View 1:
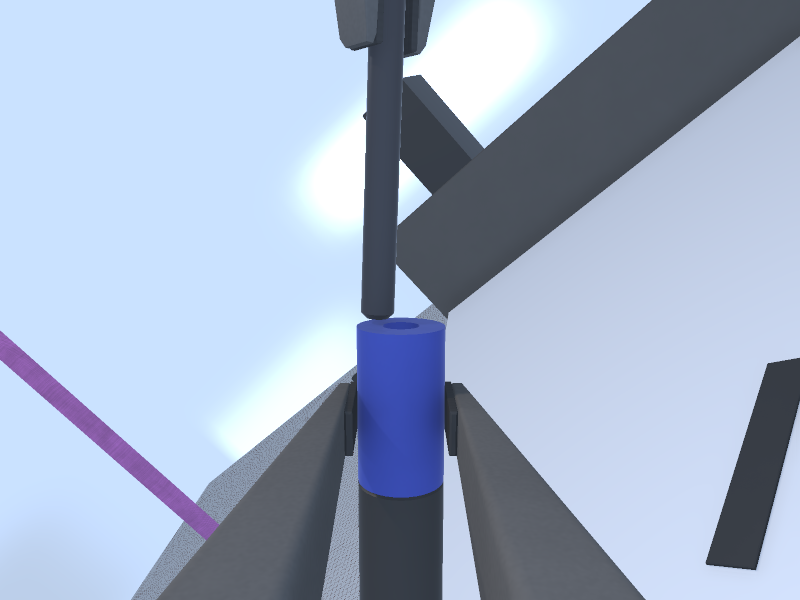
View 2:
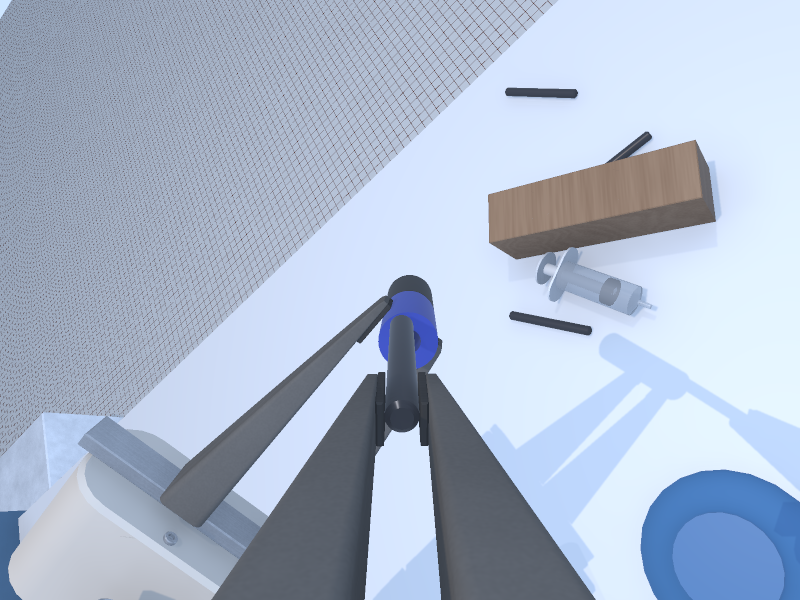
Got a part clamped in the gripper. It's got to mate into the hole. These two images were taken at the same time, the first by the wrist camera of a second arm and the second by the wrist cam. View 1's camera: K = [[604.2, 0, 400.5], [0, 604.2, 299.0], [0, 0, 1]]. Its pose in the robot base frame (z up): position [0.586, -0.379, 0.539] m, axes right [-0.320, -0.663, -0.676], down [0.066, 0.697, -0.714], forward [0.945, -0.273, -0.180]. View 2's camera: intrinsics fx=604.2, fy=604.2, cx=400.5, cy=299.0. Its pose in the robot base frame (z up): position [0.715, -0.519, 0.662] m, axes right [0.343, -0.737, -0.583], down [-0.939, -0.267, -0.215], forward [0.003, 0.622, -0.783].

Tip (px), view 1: (377, 317)
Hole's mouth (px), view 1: (400, 325)
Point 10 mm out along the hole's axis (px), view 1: (400, 277)
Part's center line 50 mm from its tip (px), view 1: (385, 69)
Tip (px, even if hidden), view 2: (401, 325)
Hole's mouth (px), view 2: (408, 341)
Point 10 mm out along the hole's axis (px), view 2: (407, 350)
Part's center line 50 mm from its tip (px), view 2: (401, 388)
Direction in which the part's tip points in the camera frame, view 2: [0.00, -0.24, 0.97]
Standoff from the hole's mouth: 1.1 mm
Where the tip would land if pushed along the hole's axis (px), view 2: (401, 324)
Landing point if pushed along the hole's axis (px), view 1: (377, 322)
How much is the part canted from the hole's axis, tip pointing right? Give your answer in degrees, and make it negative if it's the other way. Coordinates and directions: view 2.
-1
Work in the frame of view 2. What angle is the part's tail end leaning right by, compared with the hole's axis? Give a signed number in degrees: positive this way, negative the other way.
1
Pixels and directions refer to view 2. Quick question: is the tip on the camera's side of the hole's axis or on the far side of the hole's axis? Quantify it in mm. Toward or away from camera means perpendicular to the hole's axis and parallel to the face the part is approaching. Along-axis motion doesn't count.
Camera's side, 5.3 mm
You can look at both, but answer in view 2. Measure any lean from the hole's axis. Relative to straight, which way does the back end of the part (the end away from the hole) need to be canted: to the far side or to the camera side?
Camera side
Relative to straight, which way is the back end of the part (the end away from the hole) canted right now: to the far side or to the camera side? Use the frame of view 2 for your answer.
Far side
